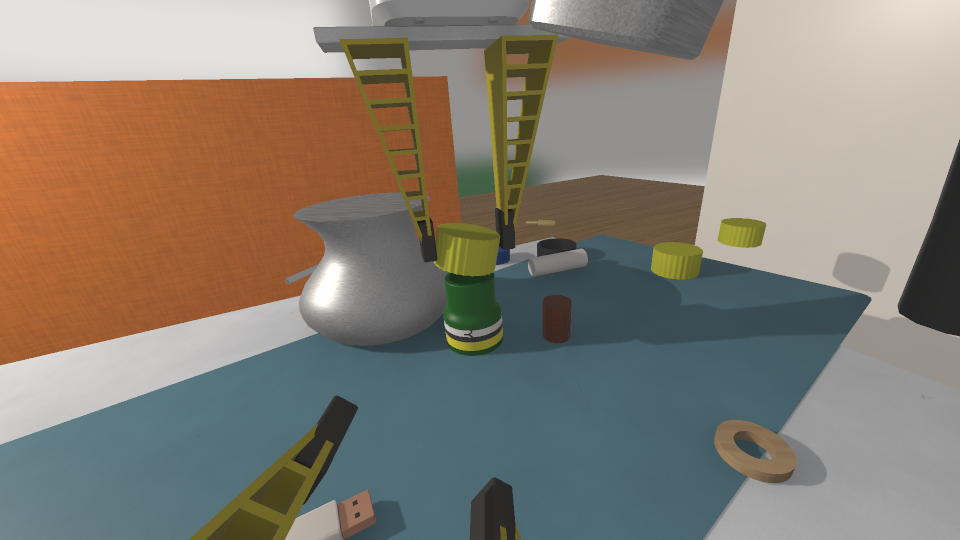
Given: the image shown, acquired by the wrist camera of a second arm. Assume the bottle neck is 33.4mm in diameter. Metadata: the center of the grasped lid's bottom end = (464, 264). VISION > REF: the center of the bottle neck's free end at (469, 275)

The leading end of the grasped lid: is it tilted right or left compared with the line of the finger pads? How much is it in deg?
left, 12.4°
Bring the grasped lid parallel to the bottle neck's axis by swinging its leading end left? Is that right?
no
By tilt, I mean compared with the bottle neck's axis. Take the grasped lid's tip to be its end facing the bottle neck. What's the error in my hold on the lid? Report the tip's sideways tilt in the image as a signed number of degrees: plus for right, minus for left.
-12.4°
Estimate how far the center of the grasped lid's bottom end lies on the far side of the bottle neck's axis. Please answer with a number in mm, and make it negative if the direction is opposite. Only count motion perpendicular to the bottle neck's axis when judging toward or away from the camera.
-0.8
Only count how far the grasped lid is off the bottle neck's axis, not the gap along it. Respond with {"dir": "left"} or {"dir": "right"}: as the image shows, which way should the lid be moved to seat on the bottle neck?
{"dir": "right"}
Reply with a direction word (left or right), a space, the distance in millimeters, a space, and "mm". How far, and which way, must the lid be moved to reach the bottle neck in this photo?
right 2.4 mm
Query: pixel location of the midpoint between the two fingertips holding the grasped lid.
(468, 251)
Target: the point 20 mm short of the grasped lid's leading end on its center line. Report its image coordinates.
(468, 234)
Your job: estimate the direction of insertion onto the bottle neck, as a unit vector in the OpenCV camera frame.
[0.07, 0.92, 0.38]
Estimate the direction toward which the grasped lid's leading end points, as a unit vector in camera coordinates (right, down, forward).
[-0.14, 0.93, 0.34]
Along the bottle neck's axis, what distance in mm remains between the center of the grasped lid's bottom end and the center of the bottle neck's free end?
8.6 mm
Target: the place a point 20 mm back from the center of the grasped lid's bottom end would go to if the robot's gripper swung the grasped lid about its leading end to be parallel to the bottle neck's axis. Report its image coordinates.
(461, 234)
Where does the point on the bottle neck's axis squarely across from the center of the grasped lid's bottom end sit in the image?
(468, 263)
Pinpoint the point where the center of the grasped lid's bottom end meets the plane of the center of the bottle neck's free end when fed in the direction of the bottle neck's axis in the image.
(465, 276)
